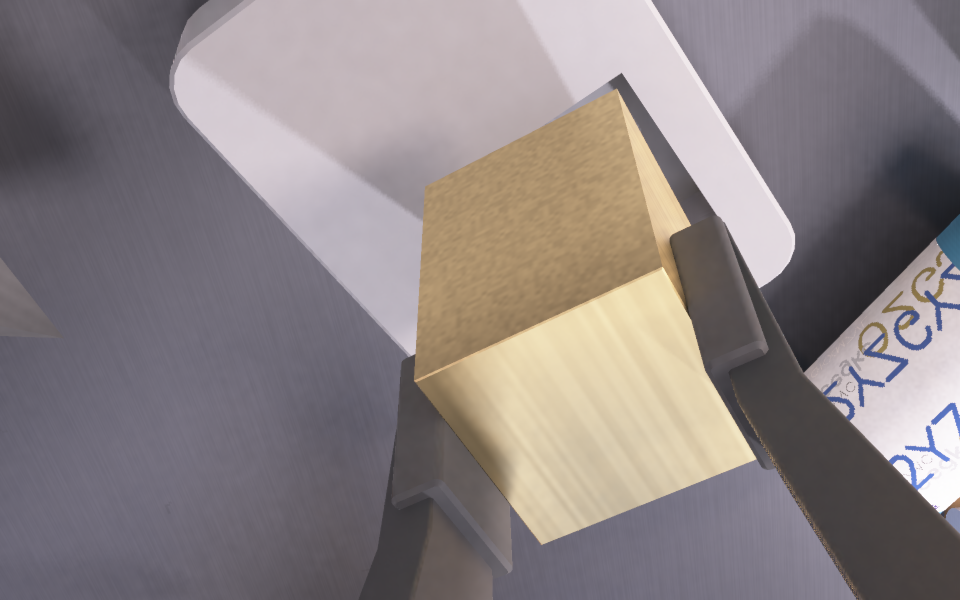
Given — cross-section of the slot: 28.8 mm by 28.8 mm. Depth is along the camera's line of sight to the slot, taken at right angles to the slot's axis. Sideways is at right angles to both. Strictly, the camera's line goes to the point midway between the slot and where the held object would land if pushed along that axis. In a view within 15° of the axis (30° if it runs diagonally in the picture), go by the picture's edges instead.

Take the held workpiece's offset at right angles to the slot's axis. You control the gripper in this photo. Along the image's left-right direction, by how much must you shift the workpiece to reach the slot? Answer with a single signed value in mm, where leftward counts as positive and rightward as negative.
-3.4 mm
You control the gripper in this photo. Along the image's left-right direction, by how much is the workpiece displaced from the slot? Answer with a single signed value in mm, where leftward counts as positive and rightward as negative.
+3.4 mm
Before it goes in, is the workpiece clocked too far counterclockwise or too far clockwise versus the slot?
clockwise
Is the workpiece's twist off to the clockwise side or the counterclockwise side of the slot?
clockwise
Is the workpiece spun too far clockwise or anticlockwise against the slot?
clockwise
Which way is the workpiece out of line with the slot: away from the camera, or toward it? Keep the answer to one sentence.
It is out of line toward the camera.
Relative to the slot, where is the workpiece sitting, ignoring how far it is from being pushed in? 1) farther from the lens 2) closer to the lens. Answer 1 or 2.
2
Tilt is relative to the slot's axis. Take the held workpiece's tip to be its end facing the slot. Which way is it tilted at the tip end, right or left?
right
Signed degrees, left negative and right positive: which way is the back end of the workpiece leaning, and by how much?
-6°
